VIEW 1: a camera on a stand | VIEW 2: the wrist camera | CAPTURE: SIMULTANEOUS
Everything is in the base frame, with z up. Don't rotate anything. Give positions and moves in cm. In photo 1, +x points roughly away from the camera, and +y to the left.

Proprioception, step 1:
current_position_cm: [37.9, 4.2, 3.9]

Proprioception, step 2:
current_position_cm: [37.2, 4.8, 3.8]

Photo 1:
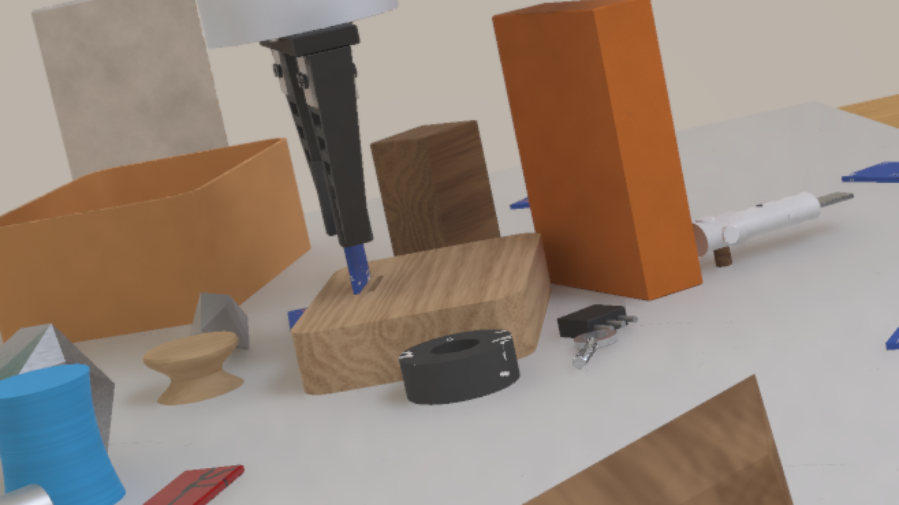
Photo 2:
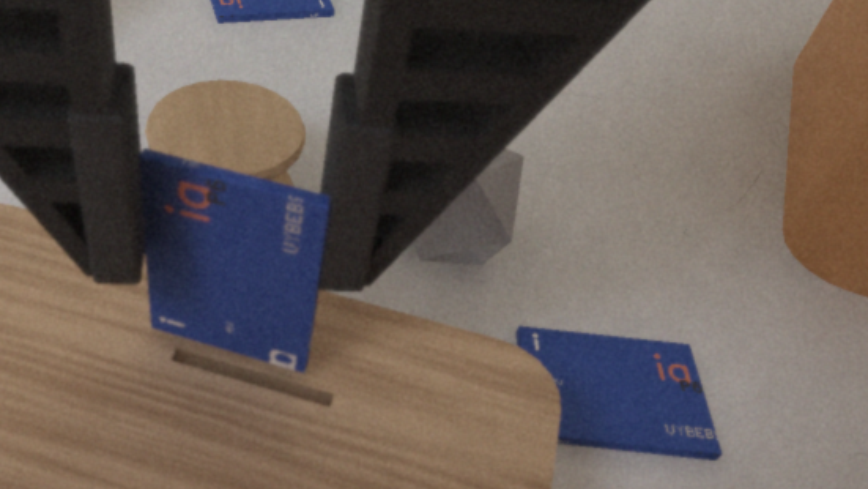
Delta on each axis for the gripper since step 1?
[-0.7, 0.6, -0.1]
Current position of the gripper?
[37.2, 4.8, 3.8]
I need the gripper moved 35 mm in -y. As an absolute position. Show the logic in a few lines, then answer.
Now at [37.2, 4.8, 3.8]
Move by [0.0, -3.5, 0.0]
x: 37.2 + 0.0 = 37.2
y: 4.8 - 3.5 = 1.3
z: 3.8 + 0.0 = 3.8
=> [37.2, 1.3, 3.8]
